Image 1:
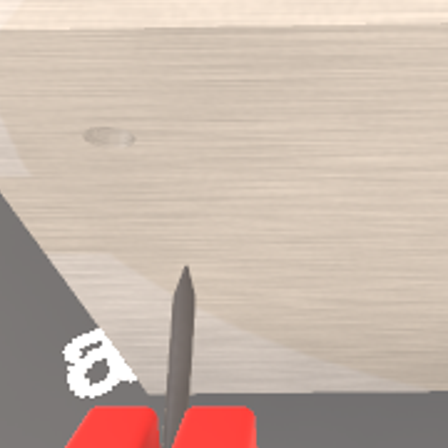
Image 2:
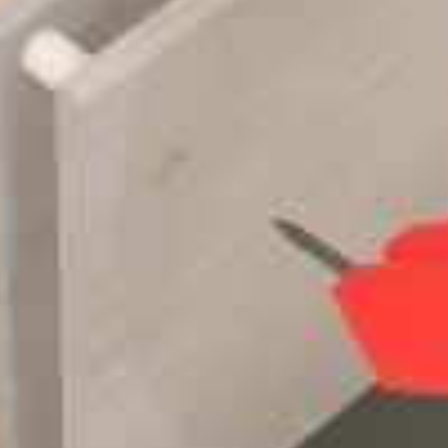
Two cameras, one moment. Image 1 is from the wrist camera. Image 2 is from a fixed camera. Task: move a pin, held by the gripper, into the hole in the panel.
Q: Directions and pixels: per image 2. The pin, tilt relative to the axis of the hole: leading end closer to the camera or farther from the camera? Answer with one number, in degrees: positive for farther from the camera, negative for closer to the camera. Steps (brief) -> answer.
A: Leading end at [272, 219]
10 mm back along its center line: [344, 268]
If it were straight, that would be at [342, 272]
The difference has a component of 0.8 px closer to the camera
At about 3.92 px/mm, that's 0.8 / 3.92 = 0.2 mm
Its back end leans asin(0.2 / 10) = 1° that way, so its leading end points farther from the camera
Final answer: 1
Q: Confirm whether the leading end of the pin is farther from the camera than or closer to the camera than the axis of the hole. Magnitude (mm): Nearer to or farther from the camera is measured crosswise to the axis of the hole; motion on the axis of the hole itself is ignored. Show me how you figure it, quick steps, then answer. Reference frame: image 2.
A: Image 2: leading end at [272, 219], hole at [170, 168]
Image 1: leading end at [186, 265], hole at [109, 137]
Let g be the gap along the axis, d the offset away from image 2's camera, and s the offset downward in image 2
s ≈ -2.3 mm
In image 2 it looks 11.6 mm out along the axis: 0.89 g + 0.46 d = 11.6
In image 1 it looks 7.2 mm across the axis (right is positive): 0.74 d - 0.67 s = 7.2
Solving: g = 9.1 mm, d = 7.6 mm
Final answer: farther, 7.6 mm
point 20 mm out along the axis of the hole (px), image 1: [81, 378]
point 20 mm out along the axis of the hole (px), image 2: [311, 277]
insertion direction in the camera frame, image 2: [-0.69, -0.57, 0.43]
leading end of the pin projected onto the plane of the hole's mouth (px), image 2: [210, 171]
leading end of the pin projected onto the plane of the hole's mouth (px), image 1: [195, 162]
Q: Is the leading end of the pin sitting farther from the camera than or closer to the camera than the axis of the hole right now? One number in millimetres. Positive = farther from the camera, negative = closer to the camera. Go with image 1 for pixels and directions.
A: 3.6
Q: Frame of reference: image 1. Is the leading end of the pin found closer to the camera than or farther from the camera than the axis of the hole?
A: farther
